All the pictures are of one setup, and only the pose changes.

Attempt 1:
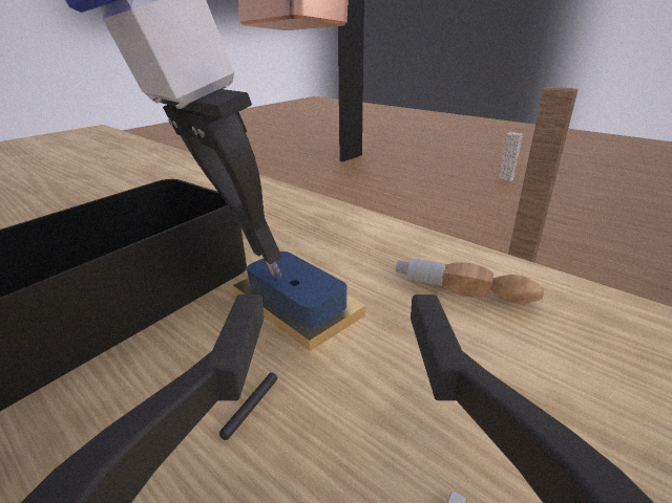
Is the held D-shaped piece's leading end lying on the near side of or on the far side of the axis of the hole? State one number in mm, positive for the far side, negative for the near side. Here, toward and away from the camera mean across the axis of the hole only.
7.3
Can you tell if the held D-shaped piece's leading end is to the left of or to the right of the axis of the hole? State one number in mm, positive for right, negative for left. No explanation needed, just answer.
-10.8
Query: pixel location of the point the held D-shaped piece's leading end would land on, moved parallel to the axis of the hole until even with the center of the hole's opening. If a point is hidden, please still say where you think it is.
[277, 278]

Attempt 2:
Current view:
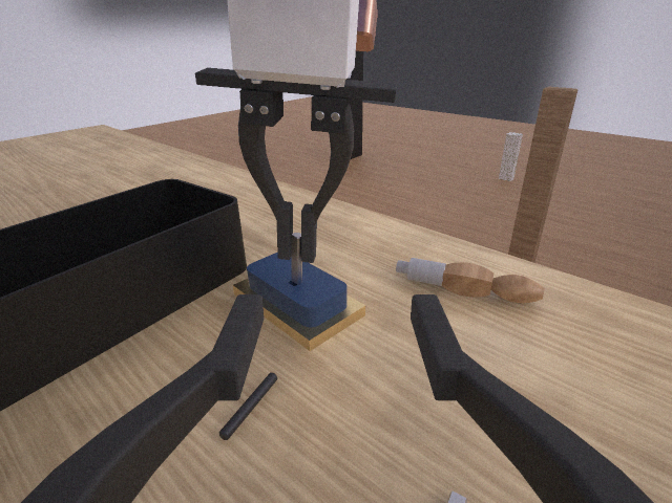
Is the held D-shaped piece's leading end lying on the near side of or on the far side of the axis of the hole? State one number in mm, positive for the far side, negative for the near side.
-3.1
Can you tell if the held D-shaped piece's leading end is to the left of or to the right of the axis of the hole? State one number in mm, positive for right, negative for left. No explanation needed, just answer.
2.4
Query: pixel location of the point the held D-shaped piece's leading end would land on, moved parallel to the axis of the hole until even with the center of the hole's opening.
[297, 284]

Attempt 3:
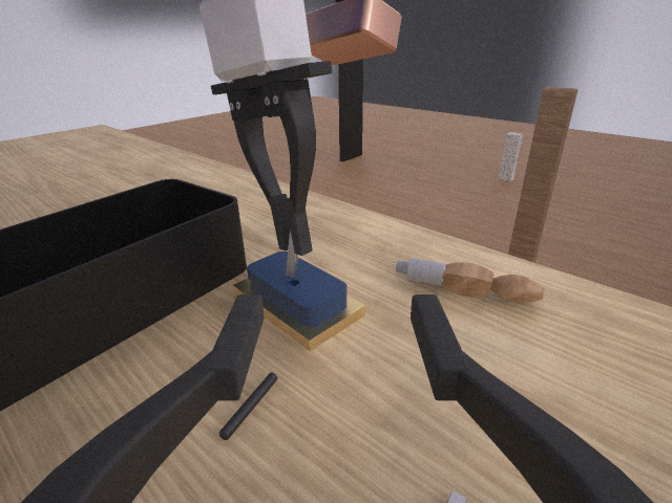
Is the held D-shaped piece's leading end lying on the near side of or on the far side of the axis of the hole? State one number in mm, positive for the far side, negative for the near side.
4.6
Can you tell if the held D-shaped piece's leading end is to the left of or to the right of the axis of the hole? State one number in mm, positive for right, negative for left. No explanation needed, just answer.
-1.4
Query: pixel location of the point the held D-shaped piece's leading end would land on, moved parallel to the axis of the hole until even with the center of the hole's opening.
[291, 279]

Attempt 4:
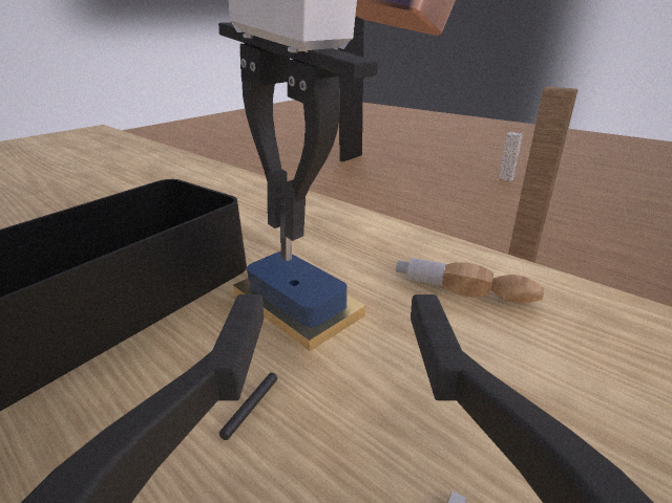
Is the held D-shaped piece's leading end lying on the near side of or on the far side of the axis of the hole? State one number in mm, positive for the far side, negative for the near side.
-2.3
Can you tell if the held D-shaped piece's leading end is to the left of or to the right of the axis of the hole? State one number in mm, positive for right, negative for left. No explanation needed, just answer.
-3.5
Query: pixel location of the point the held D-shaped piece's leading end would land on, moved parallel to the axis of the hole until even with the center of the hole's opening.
[288, 285]

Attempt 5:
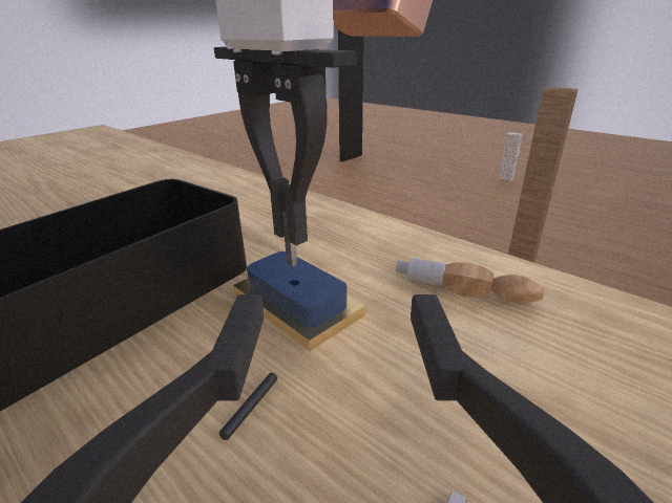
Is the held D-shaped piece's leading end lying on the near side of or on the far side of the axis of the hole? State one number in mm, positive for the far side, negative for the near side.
0.0
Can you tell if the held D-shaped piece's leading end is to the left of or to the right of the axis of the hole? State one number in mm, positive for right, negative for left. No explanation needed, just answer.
0.0
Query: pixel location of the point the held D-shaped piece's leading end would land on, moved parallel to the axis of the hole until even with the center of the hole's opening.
[293, 282]

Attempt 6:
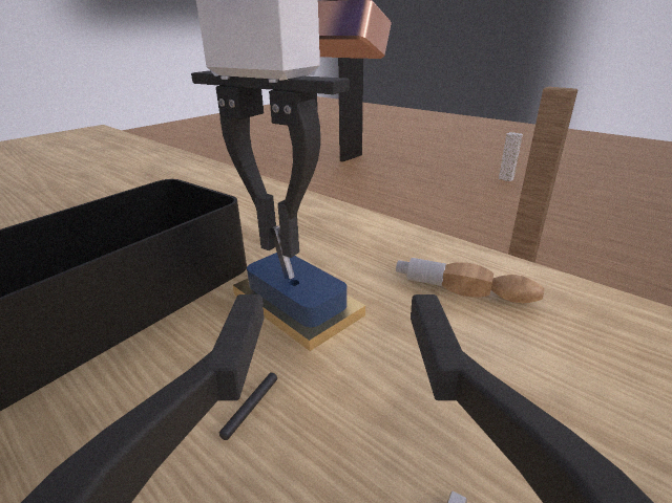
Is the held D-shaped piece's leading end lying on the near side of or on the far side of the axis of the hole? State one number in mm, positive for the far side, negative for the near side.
2.7
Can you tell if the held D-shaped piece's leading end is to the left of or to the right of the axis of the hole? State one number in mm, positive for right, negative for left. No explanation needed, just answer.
-2.2
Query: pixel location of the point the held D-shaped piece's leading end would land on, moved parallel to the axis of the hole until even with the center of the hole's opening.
[290, 280]

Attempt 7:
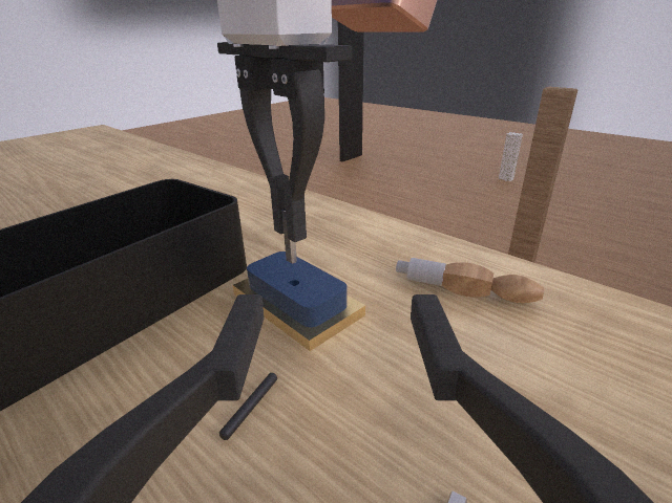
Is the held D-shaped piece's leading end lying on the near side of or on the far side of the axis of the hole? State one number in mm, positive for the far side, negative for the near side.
-0.1
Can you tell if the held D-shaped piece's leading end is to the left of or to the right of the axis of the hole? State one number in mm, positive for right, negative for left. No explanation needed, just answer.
-0.1
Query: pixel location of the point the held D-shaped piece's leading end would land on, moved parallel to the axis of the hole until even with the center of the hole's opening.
[293, 282]

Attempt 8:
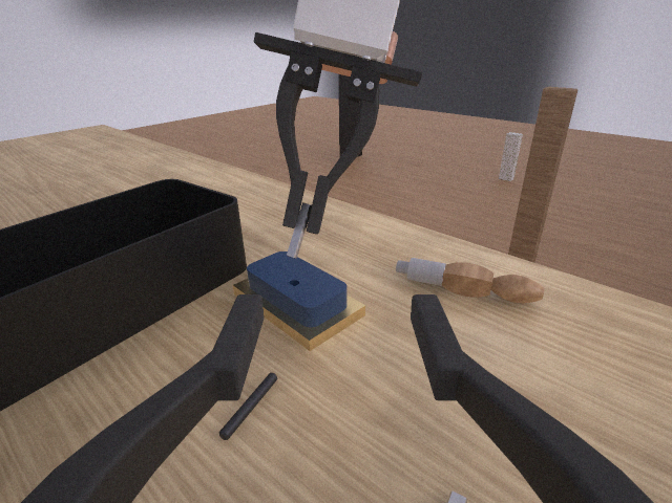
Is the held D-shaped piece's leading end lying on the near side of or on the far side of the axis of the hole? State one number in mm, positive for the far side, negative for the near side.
1.4
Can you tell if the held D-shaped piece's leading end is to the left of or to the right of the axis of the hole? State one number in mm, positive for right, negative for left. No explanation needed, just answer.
0.1
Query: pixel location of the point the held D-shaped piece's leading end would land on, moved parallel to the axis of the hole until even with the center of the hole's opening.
[293, 281]
